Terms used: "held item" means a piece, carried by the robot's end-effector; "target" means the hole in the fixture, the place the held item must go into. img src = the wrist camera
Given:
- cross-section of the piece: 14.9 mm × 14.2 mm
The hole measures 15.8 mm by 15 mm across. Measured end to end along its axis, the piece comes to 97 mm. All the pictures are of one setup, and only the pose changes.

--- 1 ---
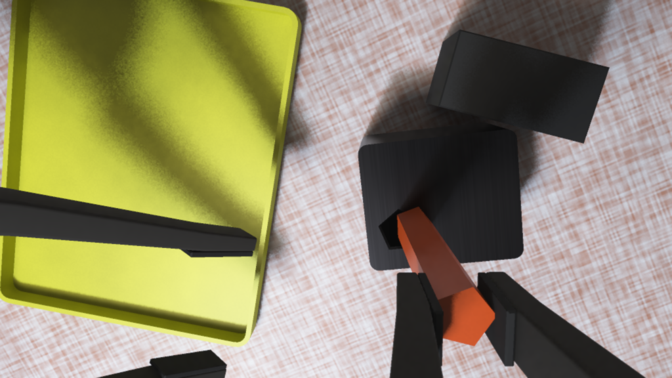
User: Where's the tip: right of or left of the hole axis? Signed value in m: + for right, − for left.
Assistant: 0.0051
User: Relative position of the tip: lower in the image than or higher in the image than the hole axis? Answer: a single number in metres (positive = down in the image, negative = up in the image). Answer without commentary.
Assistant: -0.0031
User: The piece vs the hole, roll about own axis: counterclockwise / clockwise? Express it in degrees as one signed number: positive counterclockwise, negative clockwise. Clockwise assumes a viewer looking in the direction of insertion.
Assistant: -21.1
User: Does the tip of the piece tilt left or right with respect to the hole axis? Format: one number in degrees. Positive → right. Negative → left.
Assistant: -3.3
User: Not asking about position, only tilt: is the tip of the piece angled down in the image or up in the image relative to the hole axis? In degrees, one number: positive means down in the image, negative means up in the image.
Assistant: 0.7
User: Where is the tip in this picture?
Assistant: x=413, y=224
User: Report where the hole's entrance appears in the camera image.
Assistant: x=400, y=230
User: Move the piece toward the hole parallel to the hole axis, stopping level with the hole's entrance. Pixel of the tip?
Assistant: x=413, y=223

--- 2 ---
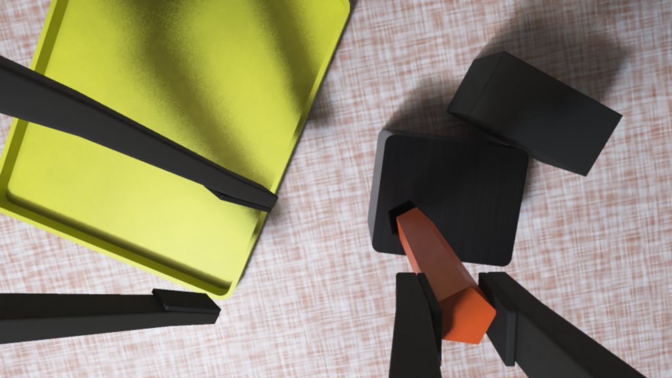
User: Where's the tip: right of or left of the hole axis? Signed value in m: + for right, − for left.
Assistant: 0.0004
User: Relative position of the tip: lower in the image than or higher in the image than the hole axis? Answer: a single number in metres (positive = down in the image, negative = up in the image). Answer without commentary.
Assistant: -0.0023
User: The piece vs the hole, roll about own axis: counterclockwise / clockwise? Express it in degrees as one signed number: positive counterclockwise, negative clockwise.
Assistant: -1.4
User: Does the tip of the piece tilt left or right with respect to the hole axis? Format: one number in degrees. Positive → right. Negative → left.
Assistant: 0.0
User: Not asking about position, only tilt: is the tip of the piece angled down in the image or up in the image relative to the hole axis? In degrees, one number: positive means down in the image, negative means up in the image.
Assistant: 0.0
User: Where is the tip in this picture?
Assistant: x=413, y=225
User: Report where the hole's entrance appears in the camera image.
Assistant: x=406, y=220
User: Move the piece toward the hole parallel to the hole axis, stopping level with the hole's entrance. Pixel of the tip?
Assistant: x=407, y=215

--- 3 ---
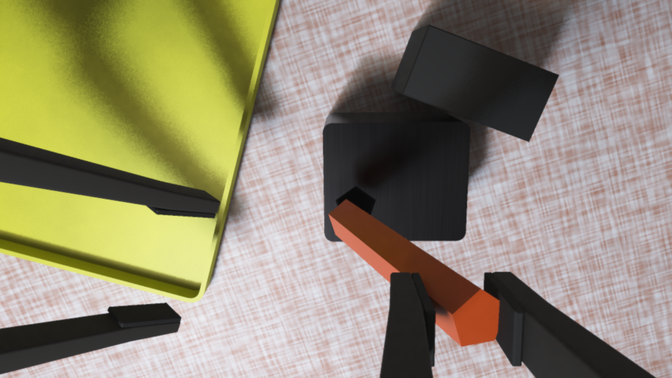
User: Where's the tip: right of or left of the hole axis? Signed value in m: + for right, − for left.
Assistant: -0.0043
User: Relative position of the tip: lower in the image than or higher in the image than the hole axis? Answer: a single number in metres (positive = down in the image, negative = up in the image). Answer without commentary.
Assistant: -0.0015
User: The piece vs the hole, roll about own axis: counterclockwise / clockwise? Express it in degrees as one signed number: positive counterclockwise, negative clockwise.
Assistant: 0.0
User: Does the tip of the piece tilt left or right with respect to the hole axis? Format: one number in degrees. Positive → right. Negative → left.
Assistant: -18.9
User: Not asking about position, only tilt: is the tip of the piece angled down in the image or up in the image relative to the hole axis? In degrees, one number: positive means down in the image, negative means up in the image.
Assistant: 0.6
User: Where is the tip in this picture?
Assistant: x=346, y=218
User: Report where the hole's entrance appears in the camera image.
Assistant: x=355, y=206
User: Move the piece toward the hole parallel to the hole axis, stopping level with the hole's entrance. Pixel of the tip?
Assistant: x=345, y=203

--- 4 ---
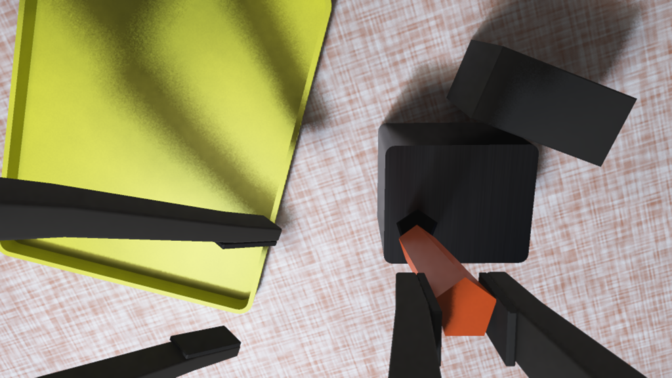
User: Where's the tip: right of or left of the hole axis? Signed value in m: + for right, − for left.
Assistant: -0.0019
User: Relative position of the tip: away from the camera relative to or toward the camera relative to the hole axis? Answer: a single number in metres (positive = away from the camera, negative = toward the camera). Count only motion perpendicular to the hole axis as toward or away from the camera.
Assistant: 0.0006
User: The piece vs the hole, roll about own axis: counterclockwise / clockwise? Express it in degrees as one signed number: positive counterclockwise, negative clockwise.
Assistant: 0.0
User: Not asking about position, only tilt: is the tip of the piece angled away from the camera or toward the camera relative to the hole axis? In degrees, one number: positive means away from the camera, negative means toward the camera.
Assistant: 13.4
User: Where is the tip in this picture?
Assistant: x=416, y=243
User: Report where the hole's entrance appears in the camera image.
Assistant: x=416, y=229
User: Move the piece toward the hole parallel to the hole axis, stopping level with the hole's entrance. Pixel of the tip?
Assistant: x=413, y=231
